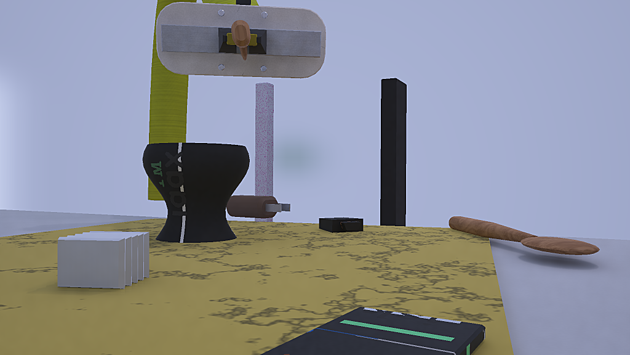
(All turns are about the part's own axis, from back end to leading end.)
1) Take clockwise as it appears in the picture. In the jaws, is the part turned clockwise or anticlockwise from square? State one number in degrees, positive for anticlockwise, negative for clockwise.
+8
